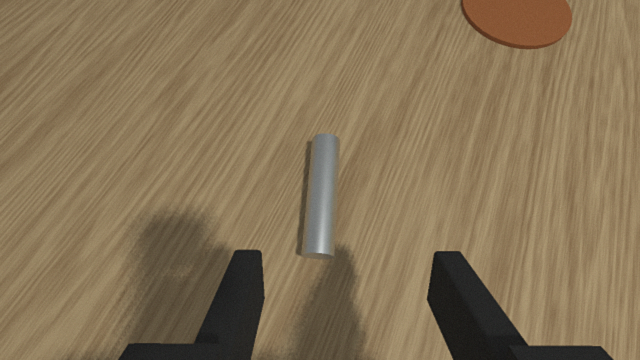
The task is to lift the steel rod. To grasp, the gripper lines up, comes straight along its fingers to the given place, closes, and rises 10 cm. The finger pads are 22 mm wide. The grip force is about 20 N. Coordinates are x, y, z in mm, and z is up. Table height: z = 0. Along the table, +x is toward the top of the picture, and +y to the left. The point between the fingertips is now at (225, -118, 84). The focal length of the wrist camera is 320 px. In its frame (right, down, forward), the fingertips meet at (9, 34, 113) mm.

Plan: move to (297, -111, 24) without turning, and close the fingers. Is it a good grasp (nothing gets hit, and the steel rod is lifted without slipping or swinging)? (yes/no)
no

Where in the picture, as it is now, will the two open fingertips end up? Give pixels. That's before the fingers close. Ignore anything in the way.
(276, 168) and (372, 169)

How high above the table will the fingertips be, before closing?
24 mm

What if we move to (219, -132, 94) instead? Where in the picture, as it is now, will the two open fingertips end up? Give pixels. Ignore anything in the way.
(300, 292) and (486, 293)

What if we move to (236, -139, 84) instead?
(322, 245) and (482, 246)

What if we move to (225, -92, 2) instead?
(241, 295) and (341, 295)

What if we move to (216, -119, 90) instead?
(263, 303) and (444, 304)

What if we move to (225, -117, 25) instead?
(280, 291) and (393, 292)

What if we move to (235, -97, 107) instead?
(185, 233) and (381, 234)

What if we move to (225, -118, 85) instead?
(263, 276) and (430, 277)
